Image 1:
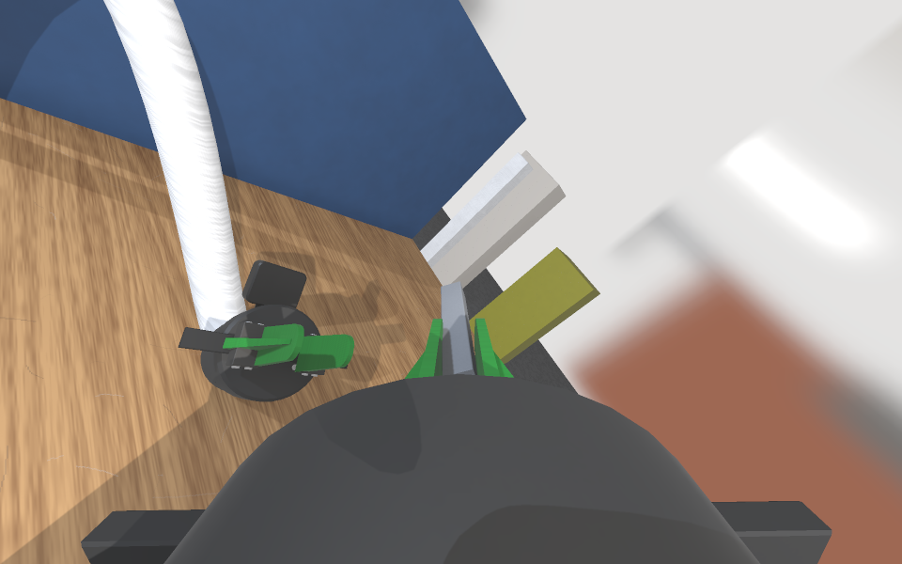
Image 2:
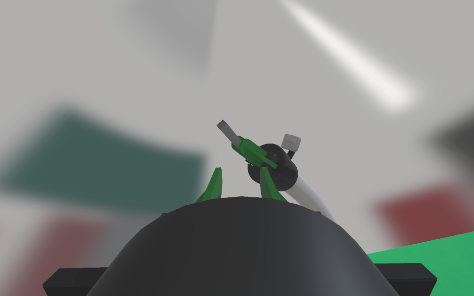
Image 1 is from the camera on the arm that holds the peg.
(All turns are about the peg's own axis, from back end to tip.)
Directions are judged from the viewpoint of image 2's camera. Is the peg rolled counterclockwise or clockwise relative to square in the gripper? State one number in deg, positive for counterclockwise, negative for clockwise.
-15
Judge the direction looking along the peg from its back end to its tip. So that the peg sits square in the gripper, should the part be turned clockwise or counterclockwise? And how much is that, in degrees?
15° clockwise
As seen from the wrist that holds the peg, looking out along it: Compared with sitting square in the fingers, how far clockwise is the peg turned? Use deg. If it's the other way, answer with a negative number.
-15
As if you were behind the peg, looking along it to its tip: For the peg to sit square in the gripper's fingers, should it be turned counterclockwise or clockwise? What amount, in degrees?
15° clockwise
